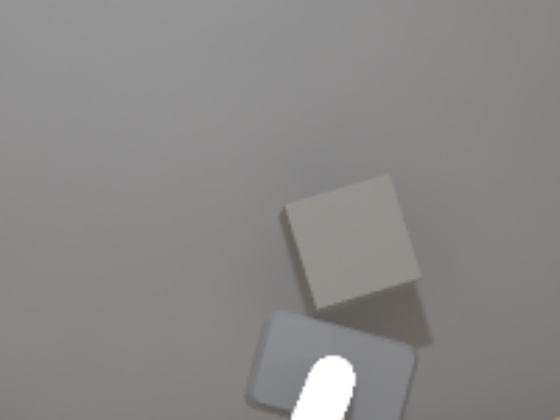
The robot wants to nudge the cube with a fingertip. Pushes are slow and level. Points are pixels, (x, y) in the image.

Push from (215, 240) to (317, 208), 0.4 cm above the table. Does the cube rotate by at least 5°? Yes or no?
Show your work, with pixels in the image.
In the image, it goes mostly right.
The center of mass is at (348, 246). Projected to the push's height, it's at (345, 251).
The push's line passes above the center of mass.
Pushing right, above the center of mass, turns it clockwise.
Answer: Yes
